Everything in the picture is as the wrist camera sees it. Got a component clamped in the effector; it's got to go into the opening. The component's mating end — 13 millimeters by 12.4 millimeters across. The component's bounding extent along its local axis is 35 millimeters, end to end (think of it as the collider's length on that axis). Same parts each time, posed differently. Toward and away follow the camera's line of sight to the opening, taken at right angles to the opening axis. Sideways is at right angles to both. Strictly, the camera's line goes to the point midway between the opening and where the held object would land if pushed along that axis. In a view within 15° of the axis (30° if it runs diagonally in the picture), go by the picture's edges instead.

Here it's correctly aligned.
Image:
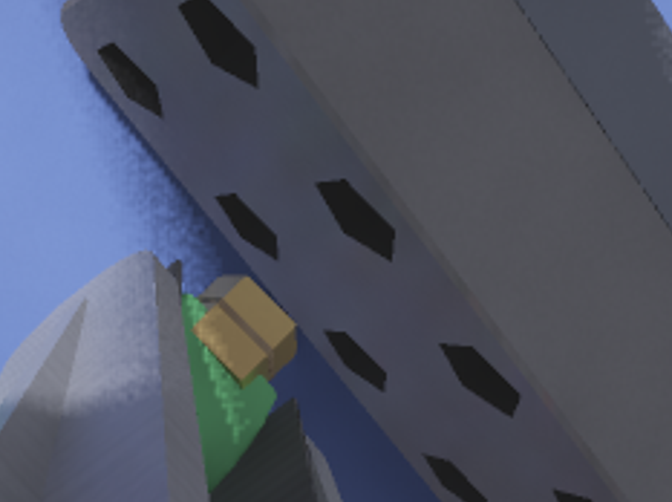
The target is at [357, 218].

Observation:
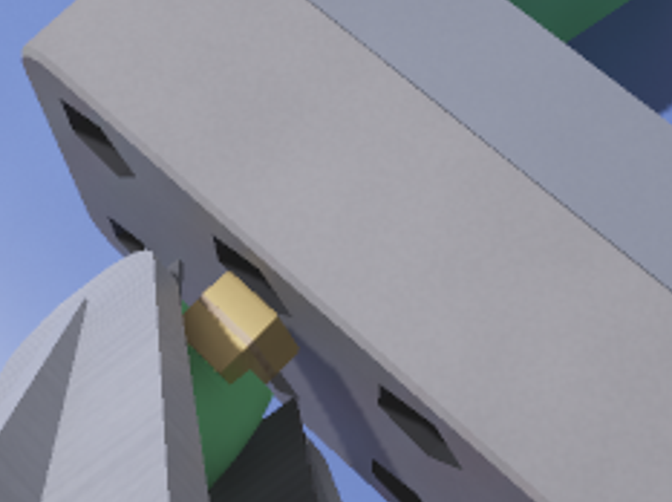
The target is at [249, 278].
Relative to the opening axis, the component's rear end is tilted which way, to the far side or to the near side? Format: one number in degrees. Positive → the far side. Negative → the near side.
+4
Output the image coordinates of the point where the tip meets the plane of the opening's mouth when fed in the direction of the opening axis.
[273, 294]

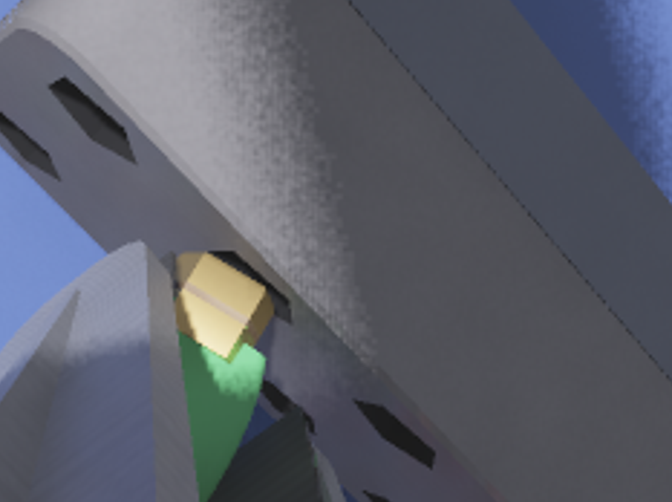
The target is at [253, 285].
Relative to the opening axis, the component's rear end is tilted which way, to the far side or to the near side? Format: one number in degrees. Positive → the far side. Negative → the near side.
+3
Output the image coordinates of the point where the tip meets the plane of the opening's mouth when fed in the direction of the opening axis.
[239, 268]

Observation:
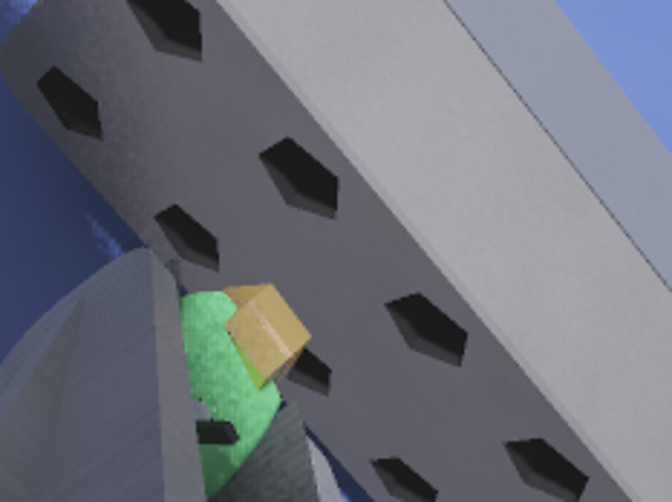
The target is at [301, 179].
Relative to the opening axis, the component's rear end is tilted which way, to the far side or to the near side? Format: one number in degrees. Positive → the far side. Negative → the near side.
-8
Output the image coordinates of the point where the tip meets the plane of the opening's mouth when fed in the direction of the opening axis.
[362, 219]

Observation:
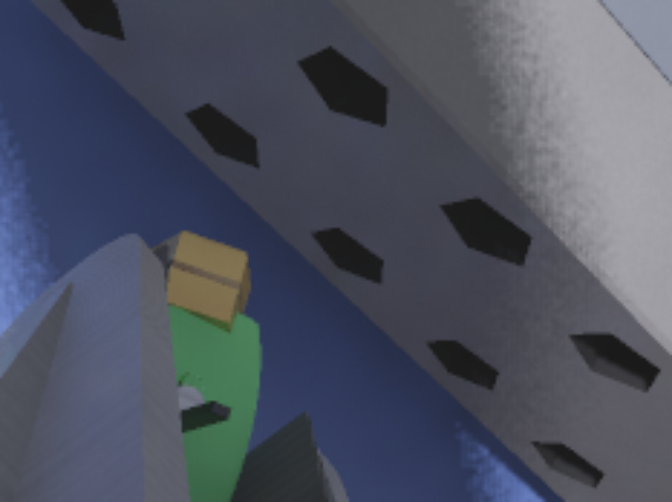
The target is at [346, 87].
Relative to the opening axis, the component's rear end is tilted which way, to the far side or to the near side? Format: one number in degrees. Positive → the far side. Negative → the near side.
-7
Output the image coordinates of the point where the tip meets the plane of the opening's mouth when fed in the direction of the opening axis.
[326, 94]
